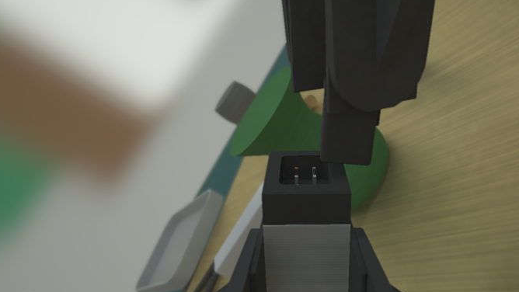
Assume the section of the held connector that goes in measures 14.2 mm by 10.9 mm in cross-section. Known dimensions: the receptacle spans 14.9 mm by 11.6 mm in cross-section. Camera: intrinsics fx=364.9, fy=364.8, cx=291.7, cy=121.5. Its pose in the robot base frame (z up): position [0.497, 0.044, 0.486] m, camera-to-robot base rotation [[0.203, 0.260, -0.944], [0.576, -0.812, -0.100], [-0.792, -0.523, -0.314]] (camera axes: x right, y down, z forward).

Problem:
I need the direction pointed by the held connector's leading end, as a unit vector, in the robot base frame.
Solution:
[0.00, -0.84, -0.54]
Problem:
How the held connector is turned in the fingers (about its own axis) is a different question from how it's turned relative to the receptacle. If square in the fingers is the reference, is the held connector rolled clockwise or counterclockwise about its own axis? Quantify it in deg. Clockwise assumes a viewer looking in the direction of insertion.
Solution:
clockwise, 26°
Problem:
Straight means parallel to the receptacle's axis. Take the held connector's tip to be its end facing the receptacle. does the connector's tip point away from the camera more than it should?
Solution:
no
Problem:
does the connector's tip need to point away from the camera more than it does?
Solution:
yes
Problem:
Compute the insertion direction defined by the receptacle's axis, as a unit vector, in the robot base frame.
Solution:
[-0.05, -0.79, -0.61]
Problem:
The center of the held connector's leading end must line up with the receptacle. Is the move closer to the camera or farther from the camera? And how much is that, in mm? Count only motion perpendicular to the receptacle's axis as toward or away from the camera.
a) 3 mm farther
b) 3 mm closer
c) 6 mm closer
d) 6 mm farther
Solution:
b
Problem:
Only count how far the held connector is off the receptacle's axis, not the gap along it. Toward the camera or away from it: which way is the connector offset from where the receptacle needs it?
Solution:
Away
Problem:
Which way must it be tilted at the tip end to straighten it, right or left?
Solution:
right
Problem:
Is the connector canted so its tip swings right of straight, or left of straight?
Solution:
Left
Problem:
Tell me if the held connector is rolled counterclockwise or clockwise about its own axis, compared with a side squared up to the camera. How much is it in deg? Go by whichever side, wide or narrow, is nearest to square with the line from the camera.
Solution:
counterclockwise, 6°
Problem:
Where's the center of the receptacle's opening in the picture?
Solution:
(305, 168)
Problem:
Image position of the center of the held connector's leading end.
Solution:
(343, 153)
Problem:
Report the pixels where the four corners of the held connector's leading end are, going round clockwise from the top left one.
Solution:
(319, 142), (363, 145), (371, 166), (320, 162)
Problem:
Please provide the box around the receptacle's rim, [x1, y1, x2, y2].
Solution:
[278, 155, 333, 184]
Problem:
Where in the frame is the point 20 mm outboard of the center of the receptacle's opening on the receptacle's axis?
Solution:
(304, 83)
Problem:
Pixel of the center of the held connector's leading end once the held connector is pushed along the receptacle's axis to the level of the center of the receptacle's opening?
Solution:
(343, 164)
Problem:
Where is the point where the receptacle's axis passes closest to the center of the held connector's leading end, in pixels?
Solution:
(305, 157)
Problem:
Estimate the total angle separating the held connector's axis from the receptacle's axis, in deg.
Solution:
6°
